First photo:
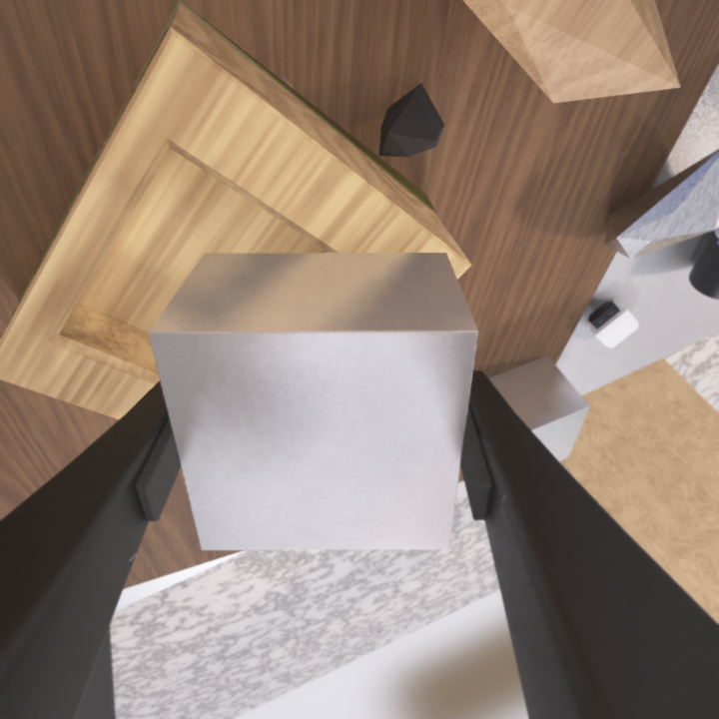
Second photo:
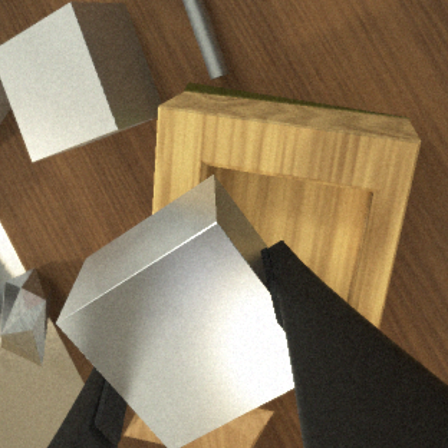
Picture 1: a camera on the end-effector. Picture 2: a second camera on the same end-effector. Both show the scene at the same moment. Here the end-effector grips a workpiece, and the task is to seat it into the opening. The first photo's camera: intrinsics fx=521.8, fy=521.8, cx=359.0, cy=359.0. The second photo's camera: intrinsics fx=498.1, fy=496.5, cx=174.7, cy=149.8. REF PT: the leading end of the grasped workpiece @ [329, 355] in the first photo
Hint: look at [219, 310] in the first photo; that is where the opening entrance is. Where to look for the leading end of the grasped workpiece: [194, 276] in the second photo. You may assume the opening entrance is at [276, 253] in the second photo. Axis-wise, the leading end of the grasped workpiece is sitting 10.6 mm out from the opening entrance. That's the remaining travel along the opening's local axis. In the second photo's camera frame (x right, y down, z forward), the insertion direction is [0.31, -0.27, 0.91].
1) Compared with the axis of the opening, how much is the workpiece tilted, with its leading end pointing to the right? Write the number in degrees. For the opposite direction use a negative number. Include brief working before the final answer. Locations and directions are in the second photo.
Leading end at [194, 276]
30 mm back along its center line: [192, 332]
If it were straight, that would be at [165, 329]
The difference has a component of 26.3 px to the right
At about 3.62 px/mm, that's 26.3 / 3.62 = 7.3 mm
Its tail end leans asin(7.3 / 30) = 14° that way, so its leading end points to the left
Final answer: -14
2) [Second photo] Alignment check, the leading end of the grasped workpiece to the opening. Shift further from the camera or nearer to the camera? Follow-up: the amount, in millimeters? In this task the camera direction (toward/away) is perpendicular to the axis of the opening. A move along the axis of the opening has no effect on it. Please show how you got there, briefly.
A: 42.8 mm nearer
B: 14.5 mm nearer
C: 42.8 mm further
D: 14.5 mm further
The second photo: leading end at [194, 276], opening at [276, 253]
The first photo: leading end at [329, 355], opening at [219, 310]
Let g be the gap along the axis, d the offset away from the second photo's camera, and s the offset to the right in the second photo
s ≈ -22.0 mm
In the second photo it looks 15.1 mm out along the axis: 0.47 g + 0.88 d + 0.12 s = 15.1
In the first photo it looks 10.3 mm out along the axis: 0.56 g - 0.58 d - 0.58 s = 10.3
Solving: g = 10.6 mm, d = 14.5 mm
Final answer: B
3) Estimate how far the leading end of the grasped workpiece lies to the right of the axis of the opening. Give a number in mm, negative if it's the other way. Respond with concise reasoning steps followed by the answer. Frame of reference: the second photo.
Leading end at [194, 276], opening at [276, 253]
Gap along the axis ≈ 10.6 mm
Pushed straight in, it lands at [202, 261]
Its miss has a component of 64.9 px to the left
Scale that way ≈ 2.95 px/mm
Offset = 64.9 / 2.95 = 22.0 mm
Final answer: -22.0
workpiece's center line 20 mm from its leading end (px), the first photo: [324, 405]
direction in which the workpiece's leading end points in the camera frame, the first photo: [0.00, -0.52, 0.85]
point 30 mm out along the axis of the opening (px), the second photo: [263, 302]
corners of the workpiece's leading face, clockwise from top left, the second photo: [86, 257], [213, 173], [303, 294], [177, 365]
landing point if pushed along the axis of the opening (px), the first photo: [323, 329]
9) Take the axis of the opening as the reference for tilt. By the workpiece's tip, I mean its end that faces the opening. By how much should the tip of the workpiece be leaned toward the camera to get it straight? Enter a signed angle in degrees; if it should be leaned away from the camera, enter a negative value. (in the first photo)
9°
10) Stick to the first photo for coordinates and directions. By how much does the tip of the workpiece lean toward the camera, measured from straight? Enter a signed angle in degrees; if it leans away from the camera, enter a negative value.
-9°
